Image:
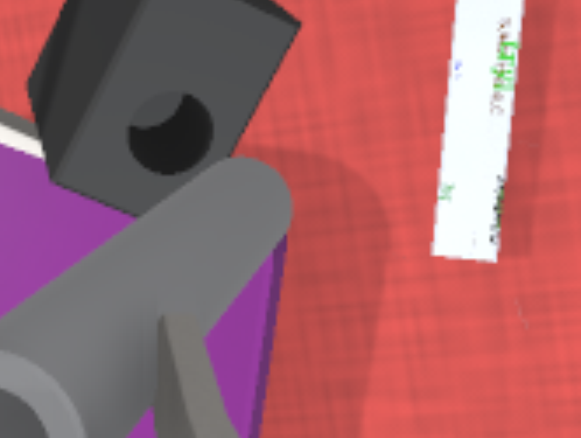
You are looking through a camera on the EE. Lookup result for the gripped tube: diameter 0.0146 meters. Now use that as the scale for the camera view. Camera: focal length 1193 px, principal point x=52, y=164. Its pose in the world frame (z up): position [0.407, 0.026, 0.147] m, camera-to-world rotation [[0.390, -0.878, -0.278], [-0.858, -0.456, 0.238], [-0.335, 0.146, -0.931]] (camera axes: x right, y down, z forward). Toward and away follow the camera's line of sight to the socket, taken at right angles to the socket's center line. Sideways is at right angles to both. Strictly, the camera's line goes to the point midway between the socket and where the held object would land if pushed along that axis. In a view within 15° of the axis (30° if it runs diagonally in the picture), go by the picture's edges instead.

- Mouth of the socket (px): x=170, y=133
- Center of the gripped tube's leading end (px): x=241, y=206
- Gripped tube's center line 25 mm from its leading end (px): x=201, y=245
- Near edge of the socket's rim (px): x=149, y=98
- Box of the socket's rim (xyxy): [127, 91, 213, 174]
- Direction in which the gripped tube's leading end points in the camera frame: [0.35, -0.16, 0.92]
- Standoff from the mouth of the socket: 32 mm
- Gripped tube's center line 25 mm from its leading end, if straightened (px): x=289, y=280
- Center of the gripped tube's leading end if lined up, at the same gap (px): x=212, y=203
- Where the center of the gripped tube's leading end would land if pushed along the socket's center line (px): x=196, y=136

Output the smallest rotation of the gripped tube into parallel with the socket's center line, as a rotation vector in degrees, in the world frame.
[27, 1, 1]

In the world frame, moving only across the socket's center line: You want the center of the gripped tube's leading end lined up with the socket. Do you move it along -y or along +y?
+y

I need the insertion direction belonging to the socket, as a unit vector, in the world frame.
[0.00, 0.45, -0.89]

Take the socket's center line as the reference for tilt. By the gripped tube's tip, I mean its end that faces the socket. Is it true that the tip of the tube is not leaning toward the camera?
Yes

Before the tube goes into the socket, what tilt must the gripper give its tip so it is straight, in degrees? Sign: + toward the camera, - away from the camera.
+22°

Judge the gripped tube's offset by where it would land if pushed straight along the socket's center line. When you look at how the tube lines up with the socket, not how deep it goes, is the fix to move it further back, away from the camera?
No

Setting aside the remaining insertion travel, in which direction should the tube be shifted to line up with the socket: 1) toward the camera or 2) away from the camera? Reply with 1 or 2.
1

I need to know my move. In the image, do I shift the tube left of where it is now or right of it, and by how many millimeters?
Left of it, 3 mm

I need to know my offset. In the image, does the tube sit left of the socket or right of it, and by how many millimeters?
Right of it, 3 mm

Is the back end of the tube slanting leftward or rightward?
It slants leftward.

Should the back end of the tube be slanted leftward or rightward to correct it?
It should be slanted rightward.
